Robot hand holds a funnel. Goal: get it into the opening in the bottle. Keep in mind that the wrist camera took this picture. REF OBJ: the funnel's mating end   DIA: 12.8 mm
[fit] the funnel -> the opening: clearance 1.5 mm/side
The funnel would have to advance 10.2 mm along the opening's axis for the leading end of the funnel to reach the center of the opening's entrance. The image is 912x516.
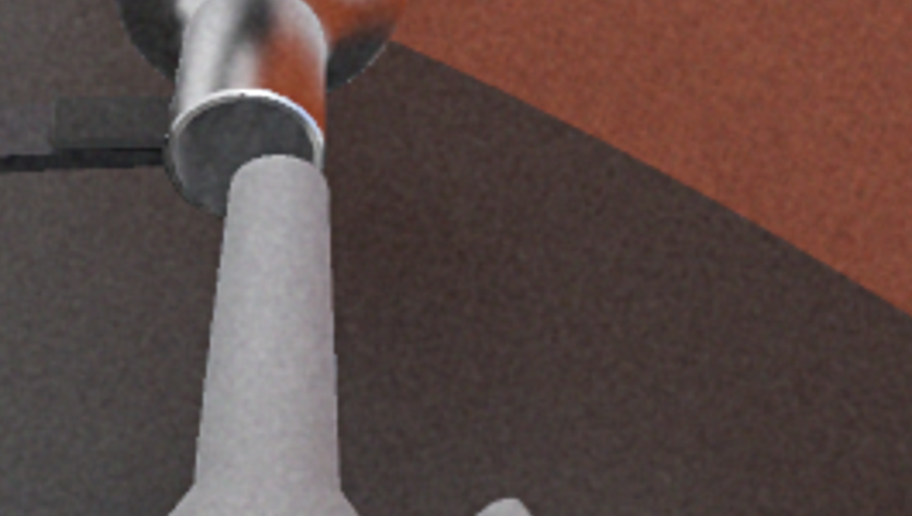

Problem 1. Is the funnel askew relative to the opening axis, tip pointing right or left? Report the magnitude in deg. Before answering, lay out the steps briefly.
Tip at [279, 190]
30 mm back along its center line: [269, 422]
If it were straight, that would be at [272, 389]
The difference has a component of 1.3 px left
At about 11.31 px/mm, that's 1.3 / 11.31 = 0.1 mm
Its tail end leans asin(0.1 / 30) = 0° that way
=> 0°
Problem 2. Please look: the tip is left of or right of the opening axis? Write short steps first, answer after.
Tip at [279, 190], opening at [244, 159]
Gap along the axis ≈ 10.2 mm
Pushed straight in, it lands at [281, 139]
Its miss has a component of 35.4 px right
Scale that way ≈ 8.94 px/mm
Offset = 35.4 / 8.94 = 4.0 mm
=> Right
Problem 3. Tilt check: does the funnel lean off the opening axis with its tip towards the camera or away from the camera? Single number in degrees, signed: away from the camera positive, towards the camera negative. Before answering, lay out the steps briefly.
If it were straight, the funnel would be seen about 35° from end-on
It's seen about 44° from end-on
Its tail end leans 44 - 35 = 9° away from the camera, so its tip points towards the camera
=> -9
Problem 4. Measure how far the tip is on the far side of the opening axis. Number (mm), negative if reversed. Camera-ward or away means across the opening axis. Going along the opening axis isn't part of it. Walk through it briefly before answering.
Tip at [279, 190], opening at [244, 159]
Gap along the axis ≈ 10.2 mm
Pushed straight in, it lands at [281, 139]
Its miss has a component of 21.7 px towards the camera
Scale that way ≈ 7.31 px/mm
Offset = 21.7 / 7.31 = 3.0 mm
=> -3.0
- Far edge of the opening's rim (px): [241, 214]
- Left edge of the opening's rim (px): [174, 156]
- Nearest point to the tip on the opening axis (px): [240, 211]
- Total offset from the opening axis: 5.0 mm
